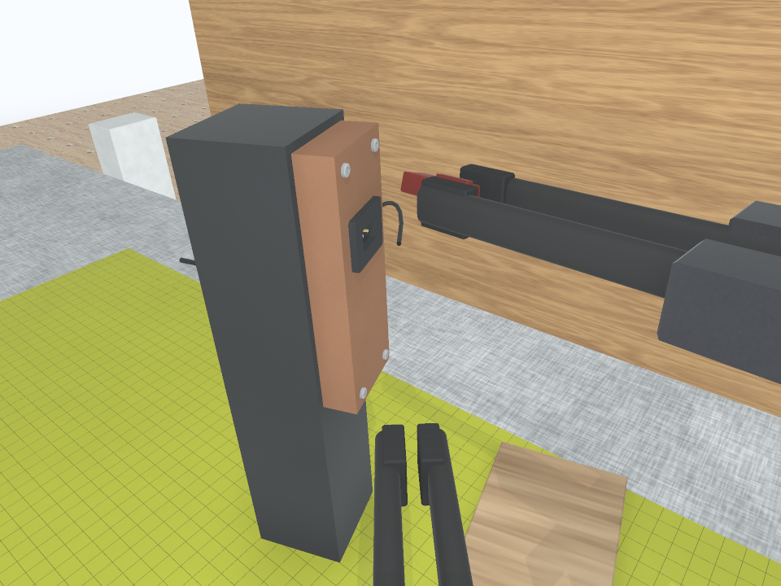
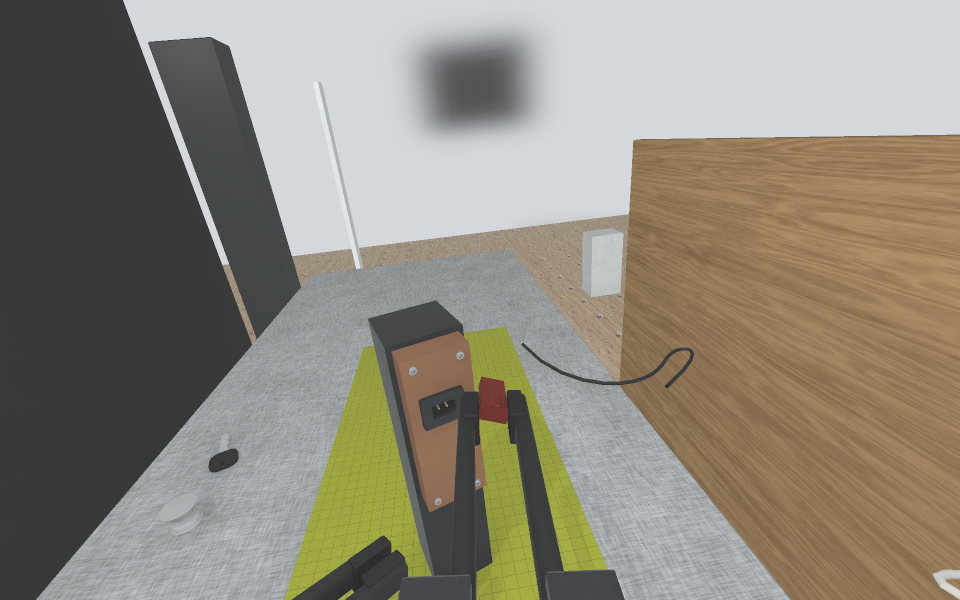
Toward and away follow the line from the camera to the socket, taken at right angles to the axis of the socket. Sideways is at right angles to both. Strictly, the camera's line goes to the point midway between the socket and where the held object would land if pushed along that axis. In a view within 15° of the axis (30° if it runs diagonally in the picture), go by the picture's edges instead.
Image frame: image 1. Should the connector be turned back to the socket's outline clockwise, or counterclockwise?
counterclockwise
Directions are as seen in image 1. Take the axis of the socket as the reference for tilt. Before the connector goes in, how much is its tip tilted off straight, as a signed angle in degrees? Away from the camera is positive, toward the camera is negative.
+24°
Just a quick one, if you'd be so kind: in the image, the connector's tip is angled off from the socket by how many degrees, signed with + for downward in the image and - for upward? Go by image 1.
-8°
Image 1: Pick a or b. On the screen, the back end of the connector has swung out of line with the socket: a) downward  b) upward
a
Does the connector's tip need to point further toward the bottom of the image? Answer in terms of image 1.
Yes
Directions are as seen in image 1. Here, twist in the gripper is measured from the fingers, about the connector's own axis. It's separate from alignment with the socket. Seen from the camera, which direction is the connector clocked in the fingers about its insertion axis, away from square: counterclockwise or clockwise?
clockwise
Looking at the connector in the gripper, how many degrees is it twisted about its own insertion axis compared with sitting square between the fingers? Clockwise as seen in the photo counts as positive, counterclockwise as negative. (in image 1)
15°
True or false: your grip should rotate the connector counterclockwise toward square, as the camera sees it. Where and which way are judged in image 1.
True
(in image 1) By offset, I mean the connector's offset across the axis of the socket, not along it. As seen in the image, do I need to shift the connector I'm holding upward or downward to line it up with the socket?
downward
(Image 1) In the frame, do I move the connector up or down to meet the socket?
down
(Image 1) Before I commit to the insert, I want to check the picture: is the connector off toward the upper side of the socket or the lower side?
It's off toward the upper side in the picture.
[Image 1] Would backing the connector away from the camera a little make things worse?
Yes
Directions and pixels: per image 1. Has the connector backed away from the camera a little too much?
Yes
